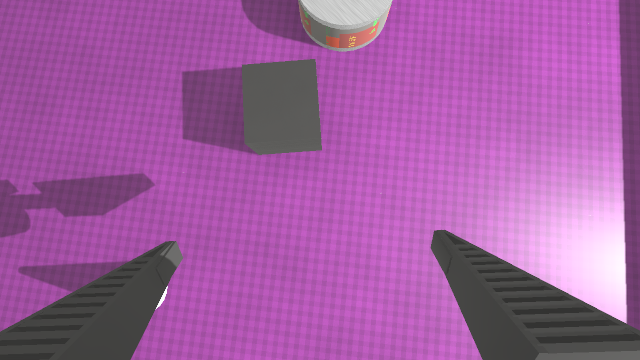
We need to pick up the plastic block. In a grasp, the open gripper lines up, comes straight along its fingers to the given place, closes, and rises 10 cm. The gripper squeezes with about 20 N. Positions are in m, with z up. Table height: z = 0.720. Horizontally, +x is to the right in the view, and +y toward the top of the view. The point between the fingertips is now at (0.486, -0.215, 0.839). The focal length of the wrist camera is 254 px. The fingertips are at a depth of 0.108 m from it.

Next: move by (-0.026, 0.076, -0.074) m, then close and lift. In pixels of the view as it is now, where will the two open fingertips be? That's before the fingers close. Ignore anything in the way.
(209, 130) and (351, 123)

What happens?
It slips out as the fingers close.

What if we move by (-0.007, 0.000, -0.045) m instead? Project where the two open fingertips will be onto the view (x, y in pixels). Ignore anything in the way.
(211, 237) and (389, 230)

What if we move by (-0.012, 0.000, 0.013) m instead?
(130, 254) and (413, 243)

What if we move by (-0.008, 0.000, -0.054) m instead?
(215, 236) and (383, 229)

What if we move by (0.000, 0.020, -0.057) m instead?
(231, 204) and (394, 197)

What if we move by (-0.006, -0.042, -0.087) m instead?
(235, 288) and (378, 282)

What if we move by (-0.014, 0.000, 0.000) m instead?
(147, 249) and (397, 239)

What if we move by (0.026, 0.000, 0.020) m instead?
(220, 258) and (534, 246)
